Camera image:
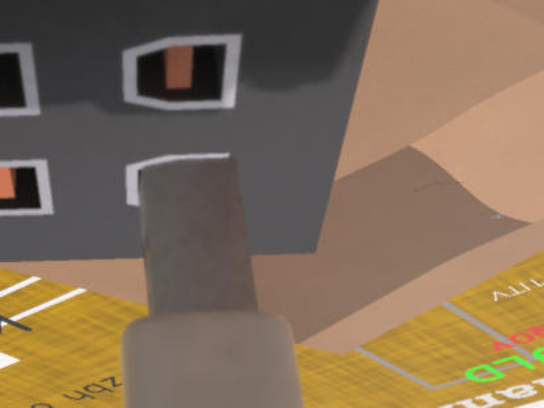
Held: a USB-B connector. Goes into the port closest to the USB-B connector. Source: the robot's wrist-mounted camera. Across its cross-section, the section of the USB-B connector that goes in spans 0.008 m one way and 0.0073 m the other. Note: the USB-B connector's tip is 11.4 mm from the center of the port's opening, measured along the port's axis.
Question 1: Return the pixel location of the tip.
(184, 177)

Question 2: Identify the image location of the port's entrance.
(180, 74)

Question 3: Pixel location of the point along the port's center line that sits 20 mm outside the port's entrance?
(203, 287)

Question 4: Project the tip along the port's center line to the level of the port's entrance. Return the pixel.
(172, 64)

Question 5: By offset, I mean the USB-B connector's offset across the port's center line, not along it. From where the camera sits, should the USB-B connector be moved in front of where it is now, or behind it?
behind

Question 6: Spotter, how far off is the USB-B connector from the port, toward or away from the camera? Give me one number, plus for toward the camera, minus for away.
+1.5 mm

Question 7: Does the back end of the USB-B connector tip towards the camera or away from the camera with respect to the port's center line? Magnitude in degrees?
8 degrees away

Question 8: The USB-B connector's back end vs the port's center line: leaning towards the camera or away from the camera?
away

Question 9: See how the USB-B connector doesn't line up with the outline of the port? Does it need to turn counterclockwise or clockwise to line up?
counterclockwise

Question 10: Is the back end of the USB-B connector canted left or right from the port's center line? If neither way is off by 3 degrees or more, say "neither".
neither

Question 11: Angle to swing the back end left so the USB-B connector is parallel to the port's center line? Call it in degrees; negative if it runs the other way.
+1
